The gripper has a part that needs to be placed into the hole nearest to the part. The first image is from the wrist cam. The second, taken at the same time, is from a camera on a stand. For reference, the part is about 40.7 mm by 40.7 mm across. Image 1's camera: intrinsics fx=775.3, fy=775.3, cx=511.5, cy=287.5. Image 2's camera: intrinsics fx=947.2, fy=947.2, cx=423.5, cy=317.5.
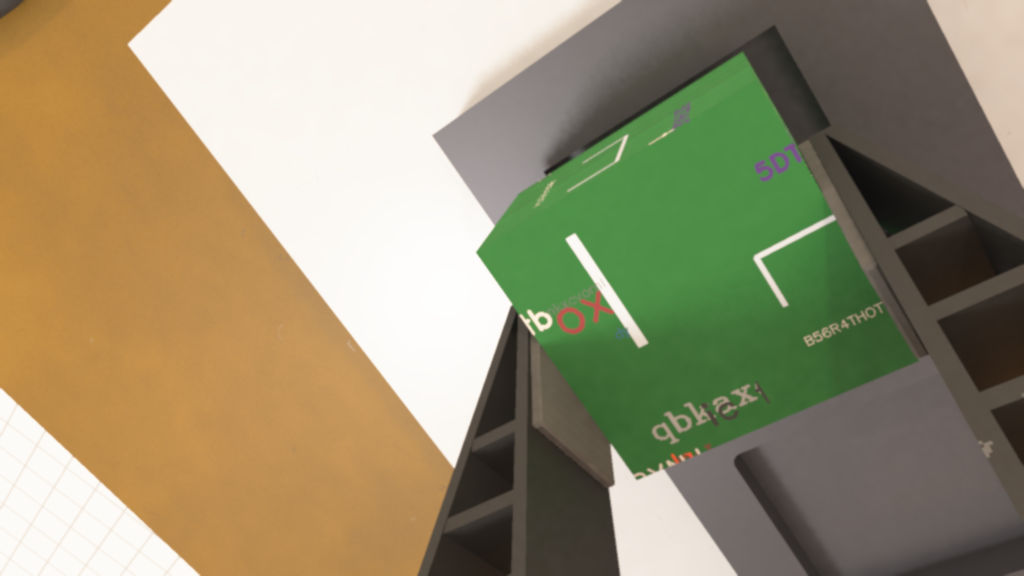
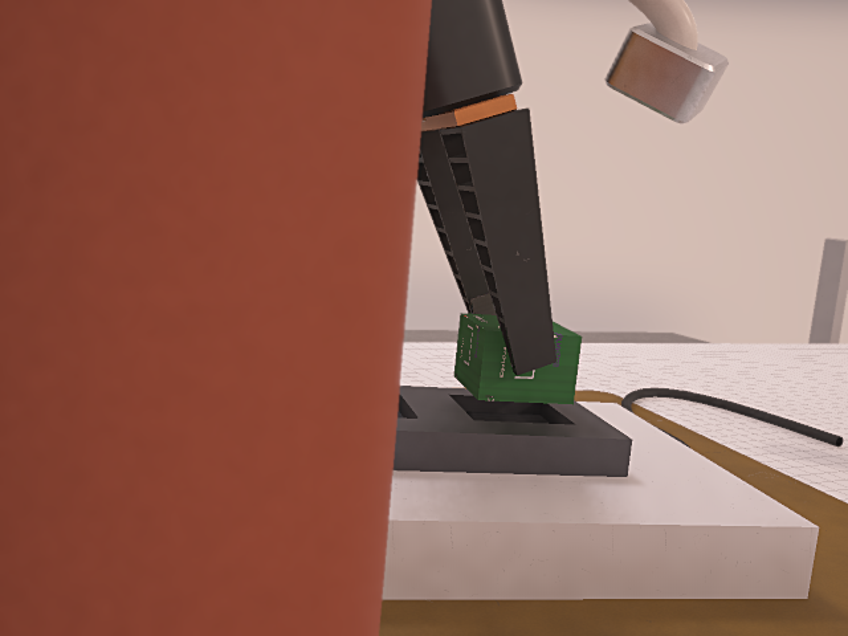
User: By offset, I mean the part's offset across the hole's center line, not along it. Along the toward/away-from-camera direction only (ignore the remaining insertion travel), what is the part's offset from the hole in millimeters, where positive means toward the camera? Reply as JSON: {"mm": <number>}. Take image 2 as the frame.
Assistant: {"mm": -4.5}
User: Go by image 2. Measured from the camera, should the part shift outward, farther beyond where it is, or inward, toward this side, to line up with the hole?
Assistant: Inward
